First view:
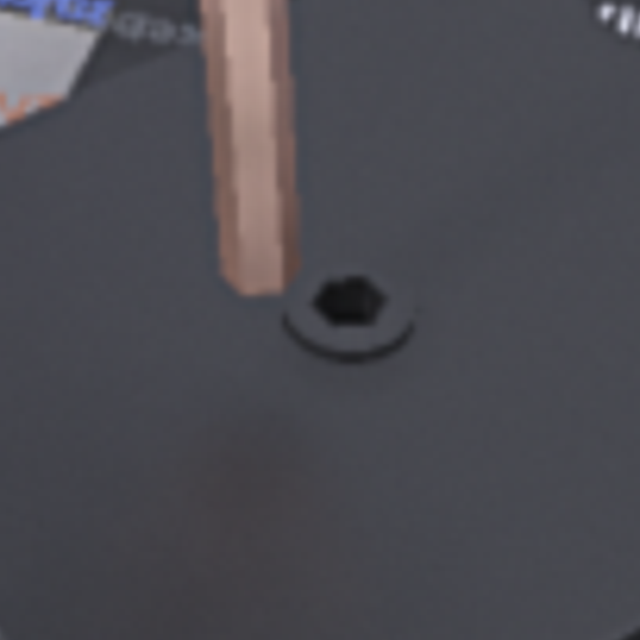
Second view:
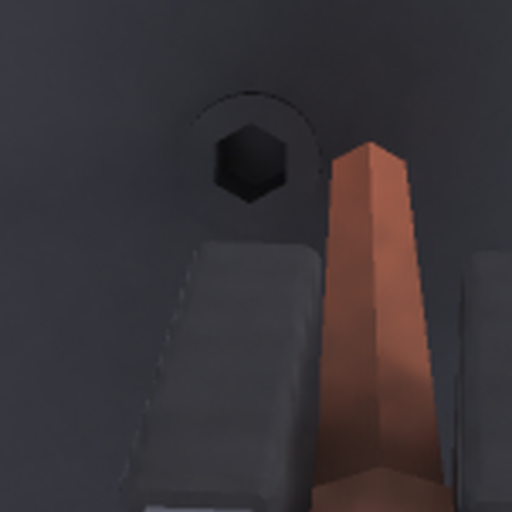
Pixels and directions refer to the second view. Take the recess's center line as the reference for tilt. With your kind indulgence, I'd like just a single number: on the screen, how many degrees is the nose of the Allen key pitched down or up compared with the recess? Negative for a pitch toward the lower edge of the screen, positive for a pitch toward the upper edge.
+7°
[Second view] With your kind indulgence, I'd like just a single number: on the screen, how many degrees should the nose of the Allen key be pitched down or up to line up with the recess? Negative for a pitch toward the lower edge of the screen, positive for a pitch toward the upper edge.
-7°
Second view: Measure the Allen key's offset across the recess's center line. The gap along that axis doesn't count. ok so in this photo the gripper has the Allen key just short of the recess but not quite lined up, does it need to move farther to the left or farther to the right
farther to the left
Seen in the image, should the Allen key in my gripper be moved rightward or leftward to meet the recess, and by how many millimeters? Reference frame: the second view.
Leftward, 12.0 mm
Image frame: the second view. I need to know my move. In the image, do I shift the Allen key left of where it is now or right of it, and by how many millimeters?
Left of it, 12.0 mm
